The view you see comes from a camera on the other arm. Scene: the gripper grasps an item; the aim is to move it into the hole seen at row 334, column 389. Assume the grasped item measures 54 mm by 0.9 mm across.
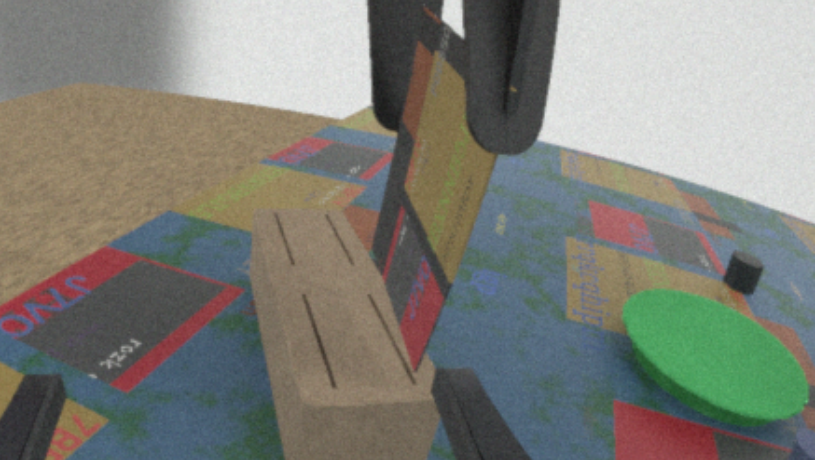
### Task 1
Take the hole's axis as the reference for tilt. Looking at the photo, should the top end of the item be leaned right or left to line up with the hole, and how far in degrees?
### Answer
Left, 4.7°
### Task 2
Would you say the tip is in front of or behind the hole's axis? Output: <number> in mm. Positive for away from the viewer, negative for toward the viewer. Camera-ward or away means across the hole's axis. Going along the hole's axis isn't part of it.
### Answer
-10.2
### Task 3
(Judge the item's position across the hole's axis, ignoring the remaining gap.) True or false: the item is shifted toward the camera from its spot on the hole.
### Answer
True
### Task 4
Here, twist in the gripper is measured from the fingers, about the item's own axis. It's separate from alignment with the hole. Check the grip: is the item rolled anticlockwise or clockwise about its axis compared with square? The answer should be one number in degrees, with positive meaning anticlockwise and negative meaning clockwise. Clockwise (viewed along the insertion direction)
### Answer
-0.5
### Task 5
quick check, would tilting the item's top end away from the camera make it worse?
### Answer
no
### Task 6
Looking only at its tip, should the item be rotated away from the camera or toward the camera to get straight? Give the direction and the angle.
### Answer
Toward the camera, 13.9°
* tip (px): x=392, y=304
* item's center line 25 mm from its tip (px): x=411, y=242
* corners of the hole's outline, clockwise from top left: x=367, y=295, x=371, y=294, x=416, y=382, x=411, y=382
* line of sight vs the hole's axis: 57.5°
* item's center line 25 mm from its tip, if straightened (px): x=405, y=231
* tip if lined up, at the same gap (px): x=398, y=289
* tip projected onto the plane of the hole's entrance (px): x=383, y=349
